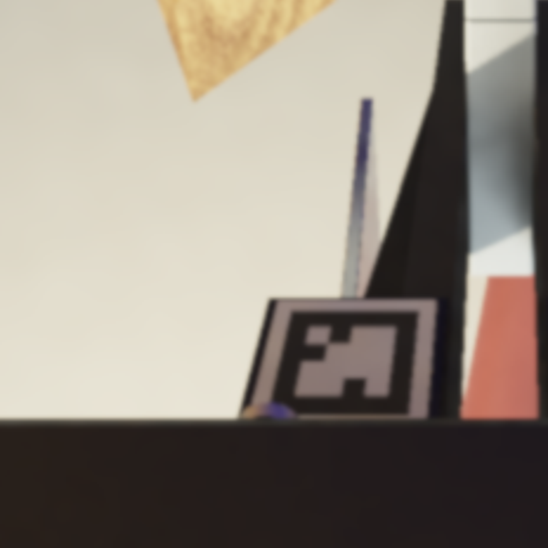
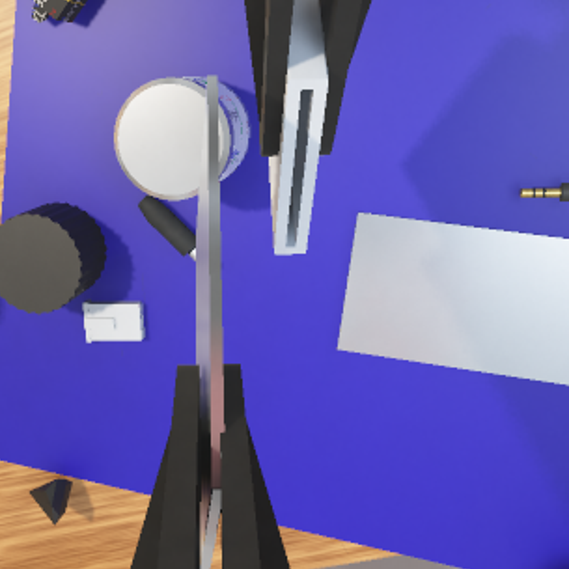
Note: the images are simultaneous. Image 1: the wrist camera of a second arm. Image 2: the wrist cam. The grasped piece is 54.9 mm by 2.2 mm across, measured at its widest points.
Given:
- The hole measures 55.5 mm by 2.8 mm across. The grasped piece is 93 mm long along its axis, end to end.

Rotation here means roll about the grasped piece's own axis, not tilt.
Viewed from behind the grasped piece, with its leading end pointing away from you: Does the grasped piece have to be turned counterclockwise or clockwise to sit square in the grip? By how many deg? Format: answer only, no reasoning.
Counterclockwise, 4 deg
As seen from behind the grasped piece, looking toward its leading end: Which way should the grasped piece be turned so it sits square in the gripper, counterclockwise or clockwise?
Counterclockwise
